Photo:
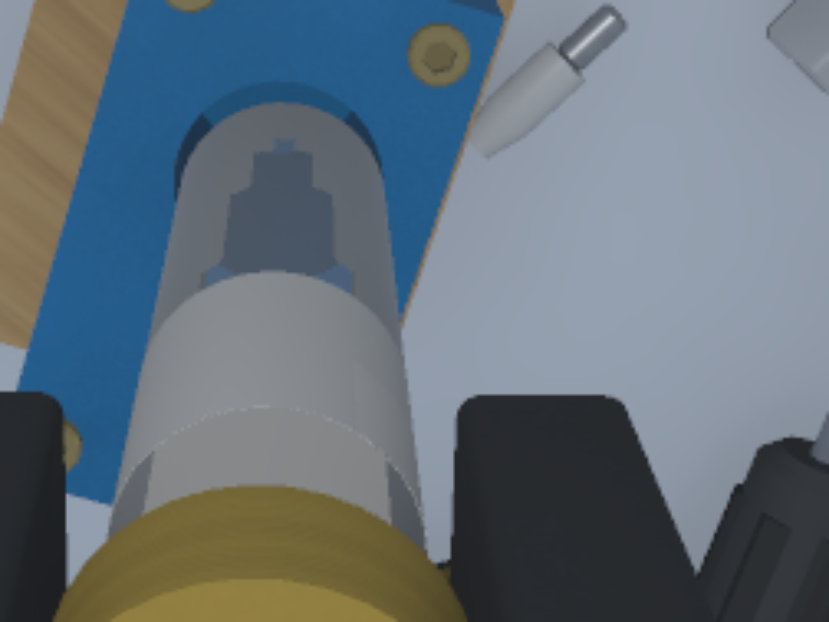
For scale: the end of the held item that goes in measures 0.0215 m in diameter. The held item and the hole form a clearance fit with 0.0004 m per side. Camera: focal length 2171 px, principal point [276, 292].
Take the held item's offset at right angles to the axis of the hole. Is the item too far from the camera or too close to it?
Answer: Too far from the camera, by 1 mm.

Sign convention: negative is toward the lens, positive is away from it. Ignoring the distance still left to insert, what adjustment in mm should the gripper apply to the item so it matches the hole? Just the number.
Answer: -1
